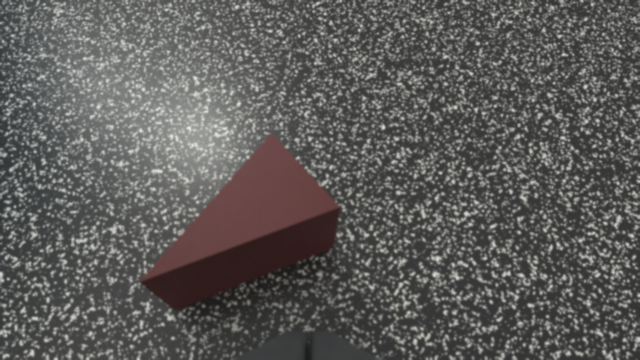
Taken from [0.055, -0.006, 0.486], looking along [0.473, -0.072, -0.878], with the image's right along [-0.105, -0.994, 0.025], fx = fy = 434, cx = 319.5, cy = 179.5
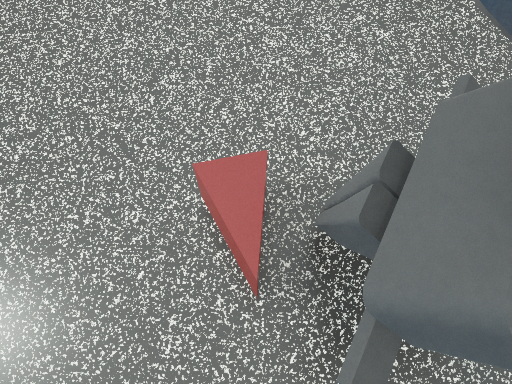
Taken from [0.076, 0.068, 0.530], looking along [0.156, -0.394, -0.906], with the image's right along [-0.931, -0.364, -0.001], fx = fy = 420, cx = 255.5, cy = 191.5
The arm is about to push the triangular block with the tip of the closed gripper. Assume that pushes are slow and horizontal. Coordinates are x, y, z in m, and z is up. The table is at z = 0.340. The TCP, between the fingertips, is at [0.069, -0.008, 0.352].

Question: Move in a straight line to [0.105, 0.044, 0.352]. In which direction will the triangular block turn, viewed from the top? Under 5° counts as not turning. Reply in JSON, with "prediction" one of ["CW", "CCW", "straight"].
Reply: {"prediction": "CW"}
